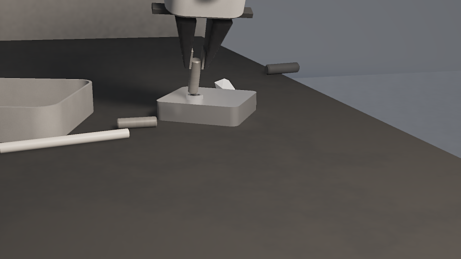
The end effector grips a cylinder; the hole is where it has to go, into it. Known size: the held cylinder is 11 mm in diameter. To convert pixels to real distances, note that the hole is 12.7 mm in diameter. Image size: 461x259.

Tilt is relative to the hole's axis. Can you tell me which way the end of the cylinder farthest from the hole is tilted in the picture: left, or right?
Right

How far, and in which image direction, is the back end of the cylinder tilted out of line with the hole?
6° to the right

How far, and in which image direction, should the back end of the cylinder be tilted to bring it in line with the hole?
6° to the left

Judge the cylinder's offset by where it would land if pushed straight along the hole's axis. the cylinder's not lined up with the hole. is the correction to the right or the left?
to the right

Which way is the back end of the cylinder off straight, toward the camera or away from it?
Toward the camera, by 18°.

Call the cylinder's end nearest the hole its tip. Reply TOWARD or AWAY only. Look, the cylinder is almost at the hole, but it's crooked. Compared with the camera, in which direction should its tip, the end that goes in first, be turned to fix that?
TOWARD

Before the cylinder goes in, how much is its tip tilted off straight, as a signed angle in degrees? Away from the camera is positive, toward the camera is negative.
+18°
